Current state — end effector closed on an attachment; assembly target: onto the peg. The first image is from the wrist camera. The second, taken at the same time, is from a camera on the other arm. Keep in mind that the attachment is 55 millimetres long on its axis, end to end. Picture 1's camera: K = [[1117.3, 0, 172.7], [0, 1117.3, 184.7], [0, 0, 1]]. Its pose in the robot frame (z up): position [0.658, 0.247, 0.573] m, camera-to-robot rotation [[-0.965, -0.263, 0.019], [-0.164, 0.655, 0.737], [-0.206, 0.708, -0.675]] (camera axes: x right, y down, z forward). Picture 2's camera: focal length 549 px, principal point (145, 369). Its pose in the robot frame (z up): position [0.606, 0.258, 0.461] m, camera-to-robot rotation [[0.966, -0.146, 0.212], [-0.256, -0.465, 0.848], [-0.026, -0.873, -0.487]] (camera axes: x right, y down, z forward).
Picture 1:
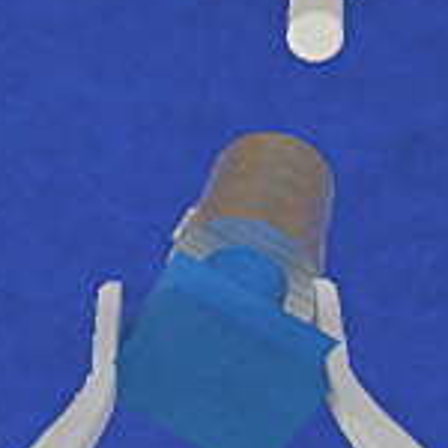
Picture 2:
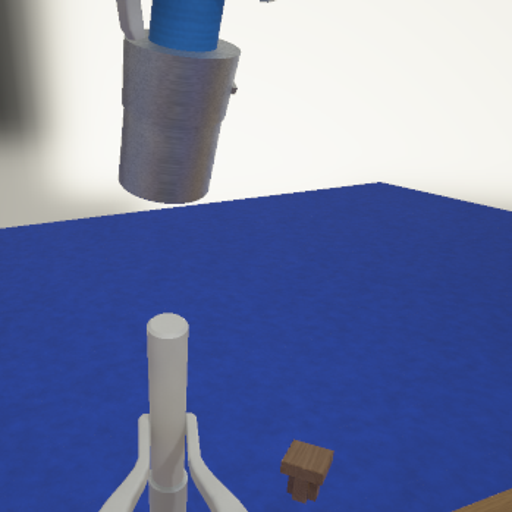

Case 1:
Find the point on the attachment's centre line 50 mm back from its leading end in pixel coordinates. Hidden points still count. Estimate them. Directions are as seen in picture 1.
(217, 366)

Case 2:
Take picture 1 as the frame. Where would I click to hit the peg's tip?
(315, 38)

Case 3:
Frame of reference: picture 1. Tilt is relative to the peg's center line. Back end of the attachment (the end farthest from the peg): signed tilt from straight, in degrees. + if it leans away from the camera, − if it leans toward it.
-4°

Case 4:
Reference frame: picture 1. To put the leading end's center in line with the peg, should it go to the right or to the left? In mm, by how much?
Right, 7 mm

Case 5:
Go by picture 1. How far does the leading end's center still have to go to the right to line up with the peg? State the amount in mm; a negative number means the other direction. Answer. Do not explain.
7

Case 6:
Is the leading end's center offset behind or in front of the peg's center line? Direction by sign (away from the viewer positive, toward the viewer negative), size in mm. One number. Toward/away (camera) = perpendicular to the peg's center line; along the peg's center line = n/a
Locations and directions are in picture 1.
14

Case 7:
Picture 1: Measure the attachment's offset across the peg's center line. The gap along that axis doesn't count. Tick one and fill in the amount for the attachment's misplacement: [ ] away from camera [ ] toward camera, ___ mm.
Away from camera, 14 mm

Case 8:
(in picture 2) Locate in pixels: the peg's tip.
(167, 323)

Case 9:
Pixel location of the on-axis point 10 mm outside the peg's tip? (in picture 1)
(315, 63)

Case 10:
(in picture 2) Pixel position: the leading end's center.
(163, 183)

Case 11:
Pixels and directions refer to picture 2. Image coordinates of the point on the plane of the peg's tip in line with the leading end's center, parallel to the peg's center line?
(164, 290)

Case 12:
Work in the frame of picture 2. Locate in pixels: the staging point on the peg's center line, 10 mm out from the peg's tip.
(167, 290)

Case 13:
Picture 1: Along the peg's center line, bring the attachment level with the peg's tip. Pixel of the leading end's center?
(278, 98)

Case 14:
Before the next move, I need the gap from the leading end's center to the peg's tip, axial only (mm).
31 mm

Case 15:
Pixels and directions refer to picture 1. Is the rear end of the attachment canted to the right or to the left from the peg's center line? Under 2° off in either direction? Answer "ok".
Left

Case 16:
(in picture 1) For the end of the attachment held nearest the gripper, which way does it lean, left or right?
left

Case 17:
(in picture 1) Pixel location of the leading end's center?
(272, 186)

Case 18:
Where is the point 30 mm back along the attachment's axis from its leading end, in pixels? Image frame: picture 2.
(182, 42)

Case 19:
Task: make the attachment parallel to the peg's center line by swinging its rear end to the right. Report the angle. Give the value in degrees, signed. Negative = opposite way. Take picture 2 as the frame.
-8
